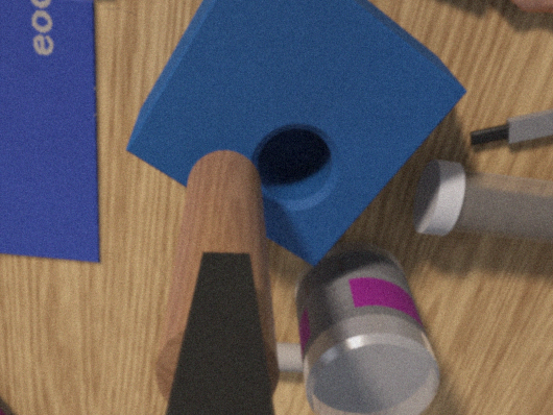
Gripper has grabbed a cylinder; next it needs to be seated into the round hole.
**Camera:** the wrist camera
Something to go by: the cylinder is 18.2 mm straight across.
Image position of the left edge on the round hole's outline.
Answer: (257, 171)
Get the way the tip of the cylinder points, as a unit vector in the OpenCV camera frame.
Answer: [0.02, -0.56, 0.83]
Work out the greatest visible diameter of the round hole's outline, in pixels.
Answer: 77 px
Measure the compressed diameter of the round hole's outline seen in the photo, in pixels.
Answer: 71 px
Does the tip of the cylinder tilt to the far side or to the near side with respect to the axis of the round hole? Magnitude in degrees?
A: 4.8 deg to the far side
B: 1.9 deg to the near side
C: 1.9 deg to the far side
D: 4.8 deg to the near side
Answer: A
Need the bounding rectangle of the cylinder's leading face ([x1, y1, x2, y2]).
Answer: [187, 150, 261, 222]
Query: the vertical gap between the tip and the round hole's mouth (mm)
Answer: 10.6 mm
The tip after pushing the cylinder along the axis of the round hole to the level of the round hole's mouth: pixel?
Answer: (225, 170)
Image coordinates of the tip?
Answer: (224, 187)
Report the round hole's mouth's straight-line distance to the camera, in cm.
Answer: 18.1 cm
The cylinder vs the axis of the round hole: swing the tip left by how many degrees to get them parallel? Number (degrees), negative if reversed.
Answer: -0.8
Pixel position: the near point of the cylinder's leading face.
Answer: (221, 150)
